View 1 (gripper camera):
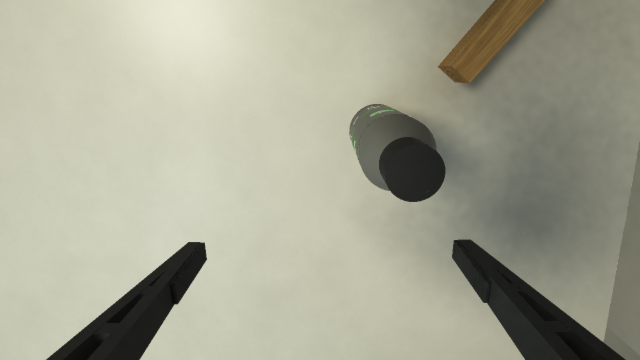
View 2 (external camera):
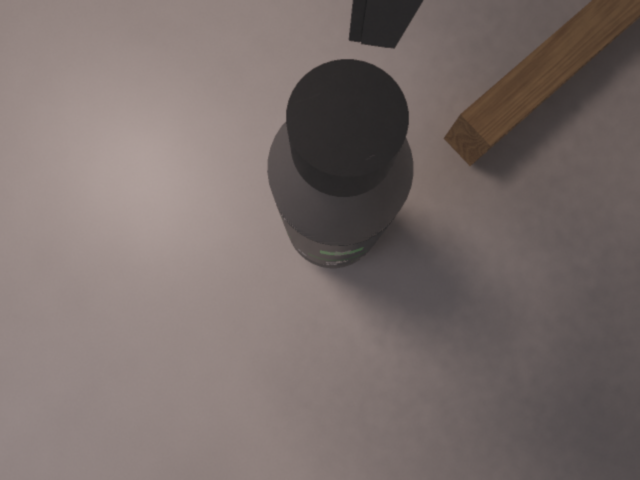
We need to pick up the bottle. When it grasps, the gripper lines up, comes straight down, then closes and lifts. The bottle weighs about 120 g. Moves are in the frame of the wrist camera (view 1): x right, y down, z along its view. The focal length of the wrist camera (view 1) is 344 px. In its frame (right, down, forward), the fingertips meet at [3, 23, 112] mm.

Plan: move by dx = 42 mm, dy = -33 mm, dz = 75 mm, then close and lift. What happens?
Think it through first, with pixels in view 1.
Open fingertips: [329, 162] and [477, 160]
Their height above the table: 106 mm
Way in: clear.
The fingers overlap it by 27 mm from their tips.
Width at the pads: 31 mm
Once gripped, the pads press on it about 25° from head-on.
Weight: about 120 g
Center of mass: [387, 143], 1 mm horizontally from the middle of where it's gripped
The pads can hold that.
Answer: It's held firmly, and lifts cleanly.
